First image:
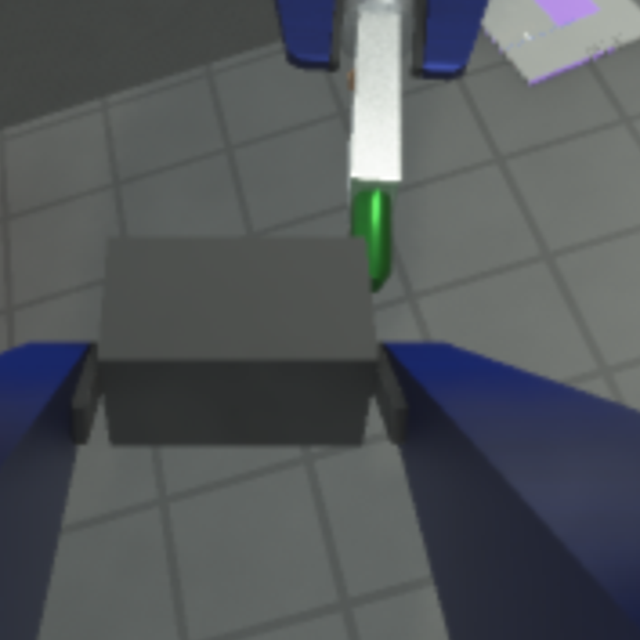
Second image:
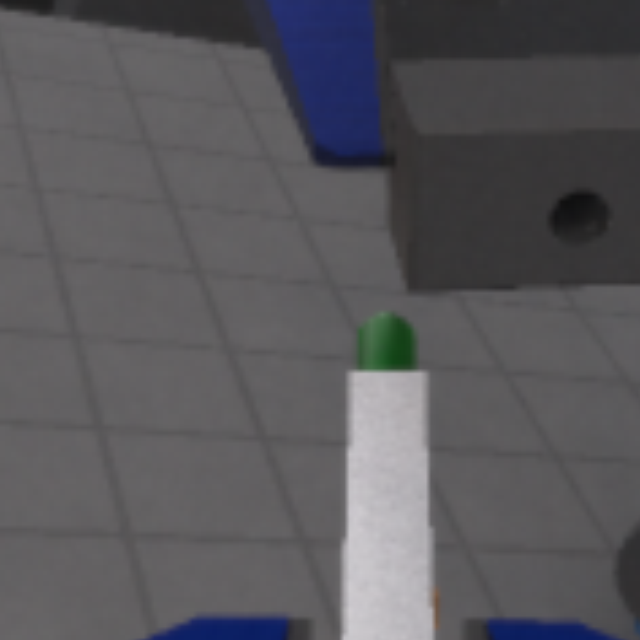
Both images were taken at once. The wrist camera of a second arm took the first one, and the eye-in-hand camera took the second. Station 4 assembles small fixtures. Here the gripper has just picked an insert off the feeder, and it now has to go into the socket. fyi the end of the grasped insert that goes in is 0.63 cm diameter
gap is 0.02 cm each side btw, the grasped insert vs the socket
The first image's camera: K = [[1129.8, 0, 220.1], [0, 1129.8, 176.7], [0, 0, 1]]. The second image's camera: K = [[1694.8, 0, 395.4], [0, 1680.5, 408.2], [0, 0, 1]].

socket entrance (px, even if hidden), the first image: (217, 285)
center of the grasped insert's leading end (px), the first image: (369, 285)
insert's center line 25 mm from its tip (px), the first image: (373, 163)
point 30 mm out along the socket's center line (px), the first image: (217, 123)
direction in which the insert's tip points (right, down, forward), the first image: [-0.11, 0.71, -0.70]
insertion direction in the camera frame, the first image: [0.00, 0.75, -0.66]
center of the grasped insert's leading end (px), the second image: (386, 326)
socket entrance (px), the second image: (579, 219)
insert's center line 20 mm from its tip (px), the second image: (386, 436)
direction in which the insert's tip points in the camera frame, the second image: [-0.01, -0.58, 0.81]
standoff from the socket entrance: 6.3 mm
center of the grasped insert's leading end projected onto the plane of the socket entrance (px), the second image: (379, 298)
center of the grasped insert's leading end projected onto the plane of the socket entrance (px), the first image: (373, 322)
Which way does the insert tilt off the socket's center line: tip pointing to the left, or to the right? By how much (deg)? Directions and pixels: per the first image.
6° left
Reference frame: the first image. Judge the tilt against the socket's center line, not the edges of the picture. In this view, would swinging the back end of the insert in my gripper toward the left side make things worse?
No
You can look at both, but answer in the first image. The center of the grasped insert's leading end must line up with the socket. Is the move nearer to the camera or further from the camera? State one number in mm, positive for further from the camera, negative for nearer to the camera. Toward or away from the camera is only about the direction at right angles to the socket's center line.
-10.5
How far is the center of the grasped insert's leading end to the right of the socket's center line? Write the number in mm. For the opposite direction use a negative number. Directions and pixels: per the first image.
20.9
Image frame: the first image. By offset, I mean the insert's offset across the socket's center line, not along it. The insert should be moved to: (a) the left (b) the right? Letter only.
a
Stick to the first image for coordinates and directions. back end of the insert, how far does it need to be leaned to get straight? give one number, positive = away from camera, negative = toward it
-4°
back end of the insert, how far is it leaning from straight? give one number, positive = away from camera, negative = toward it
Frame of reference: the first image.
+4°
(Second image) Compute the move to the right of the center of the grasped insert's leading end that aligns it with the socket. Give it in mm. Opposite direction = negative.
23.3
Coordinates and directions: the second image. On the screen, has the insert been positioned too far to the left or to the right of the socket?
It has been positioned too far to the left.
